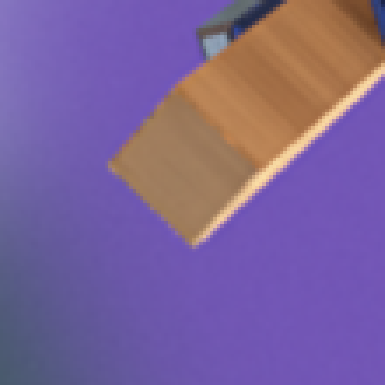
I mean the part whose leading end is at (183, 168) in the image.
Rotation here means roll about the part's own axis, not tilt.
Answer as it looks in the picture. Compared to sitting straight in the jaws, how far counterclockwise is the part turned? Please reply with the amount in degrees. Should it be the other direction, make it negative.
32
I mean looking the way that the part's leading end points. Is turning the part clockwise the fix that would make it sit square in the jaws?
No
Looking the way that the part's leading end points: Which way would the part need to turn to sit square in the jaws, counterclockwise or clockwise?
Counterclockwise
